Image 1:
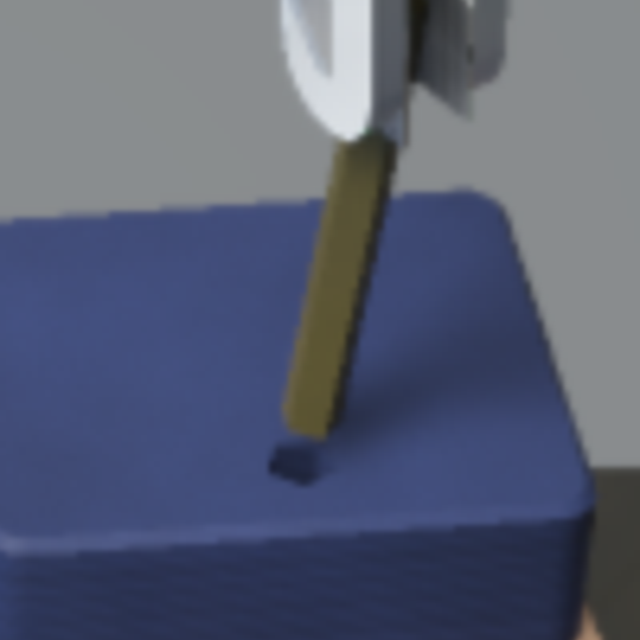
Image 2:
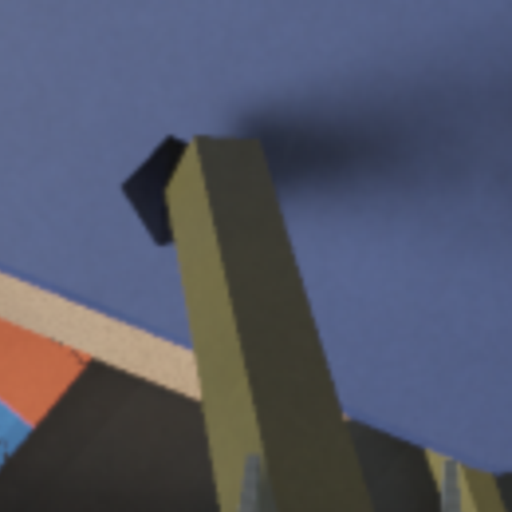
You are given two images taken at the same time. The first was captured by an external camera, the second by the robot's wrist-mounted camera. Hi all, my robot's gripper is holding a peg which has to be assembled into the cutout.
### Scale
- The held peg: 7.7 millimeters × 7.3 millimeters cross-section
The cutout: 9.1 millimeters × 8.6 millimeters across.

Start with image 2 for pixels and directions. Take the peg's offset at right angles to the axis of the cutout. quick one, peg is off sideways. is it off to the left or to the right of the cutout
to the right

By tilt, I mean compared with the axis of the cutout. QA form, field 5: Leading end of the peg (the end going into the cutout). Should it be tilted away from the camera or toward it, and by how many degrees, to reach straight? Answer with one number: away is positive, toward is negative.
1.7°

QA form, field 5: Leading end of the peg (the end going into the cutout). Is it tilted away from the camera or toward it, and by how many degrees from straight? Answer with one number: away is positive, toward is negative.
-1.7°

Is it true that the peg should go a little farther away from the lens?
Yes

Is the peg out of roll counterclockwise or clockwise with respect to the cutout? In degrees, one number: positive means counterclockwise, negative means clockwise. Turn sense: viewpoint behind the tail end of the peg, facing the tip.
17.7

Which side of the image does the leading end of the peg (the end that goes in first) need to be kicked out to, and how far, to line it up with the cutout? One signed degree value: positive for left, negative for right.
-6.9°

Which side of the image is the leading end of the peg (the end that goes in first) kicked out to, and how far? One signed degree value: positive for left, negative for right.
6.9°
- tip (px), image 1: [310, 420]
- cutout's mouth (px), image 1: [300, 463]
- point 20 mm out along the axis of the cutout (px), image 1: [307, 341]
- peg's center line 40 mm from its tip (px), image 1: [364, 164]
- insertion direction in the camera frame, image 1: [0.03, 0.77, 0.64]
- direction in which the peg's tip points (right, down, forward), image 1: [-0.09, 0.78, 0.62]
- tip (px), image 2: [221, 179]
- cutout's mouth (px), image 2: [182, 193]
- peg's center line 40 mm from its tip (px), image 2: [295, 482]
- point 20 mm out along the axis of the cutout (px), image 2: [170, 307]
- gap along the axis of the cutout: 4.0 mm
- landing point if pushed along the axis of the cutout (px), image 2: [222, 160]
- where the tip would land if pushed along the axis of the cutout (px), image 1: [308, 444]
